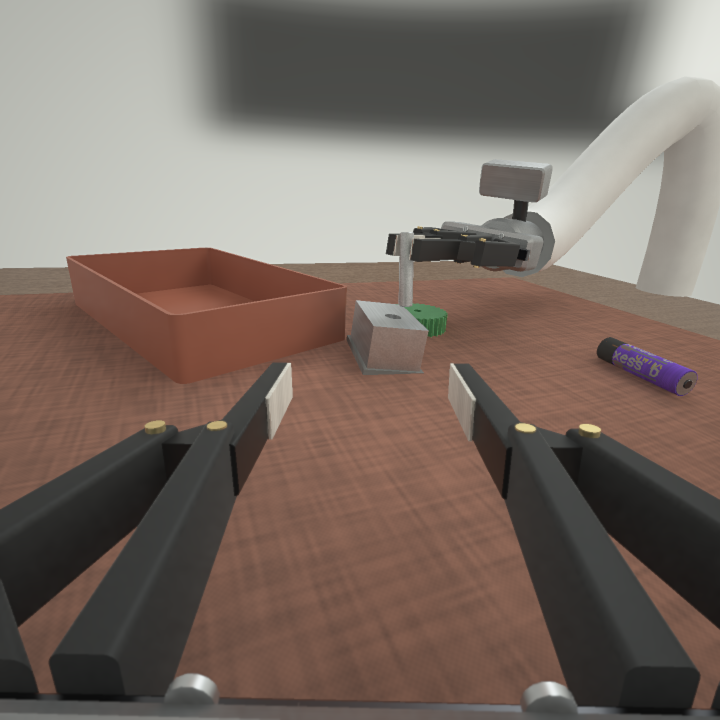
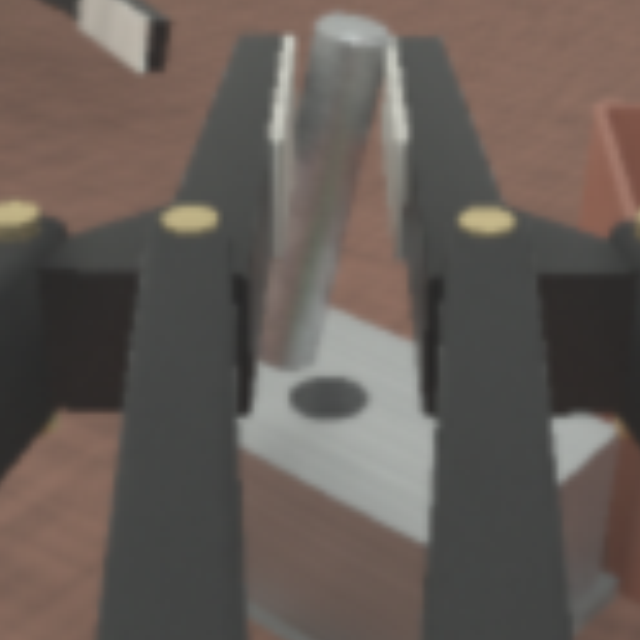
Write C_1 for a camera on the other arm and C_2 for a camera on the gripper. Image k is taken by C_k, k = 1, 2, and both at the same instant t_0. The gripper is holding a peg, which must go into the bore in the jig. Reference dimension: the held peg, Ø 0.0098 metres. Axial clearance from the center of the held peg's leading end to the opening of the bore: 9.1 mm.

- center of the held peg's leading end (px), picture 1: [405, 306]
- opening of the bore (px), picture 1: [393, 316]
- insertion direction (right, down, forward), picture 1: [-0.15, 0.92, 0.36]
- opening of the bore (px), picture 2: [328, 397]
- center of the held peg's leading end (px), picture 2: [281, 355]
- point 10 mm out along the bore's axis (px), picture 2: [328, 339]
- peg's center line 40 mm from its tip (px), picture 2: [339, 95]
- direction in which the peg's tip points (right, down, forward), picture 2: [-0.20, 0.93, 0.30]
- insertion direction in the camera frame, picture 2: [0.00, 0.96, 0.29]
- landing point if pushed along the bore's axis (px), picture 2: [282, 408]
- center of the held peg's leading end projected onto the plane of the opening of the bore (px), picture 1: [403, 318]
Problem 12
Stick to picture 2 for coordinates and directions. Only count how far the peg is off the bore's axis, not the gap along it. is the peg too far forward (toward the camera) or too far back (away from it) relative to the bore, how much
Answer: too far forward, 2.7 mm
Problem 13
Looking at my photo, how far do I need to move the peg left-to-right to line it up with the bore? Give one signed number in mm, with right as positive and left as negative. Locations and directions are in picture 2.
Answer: +6.7 mm
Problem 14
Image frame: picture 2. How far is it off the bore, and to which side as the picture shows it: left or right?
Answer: 6.7 mm to the left
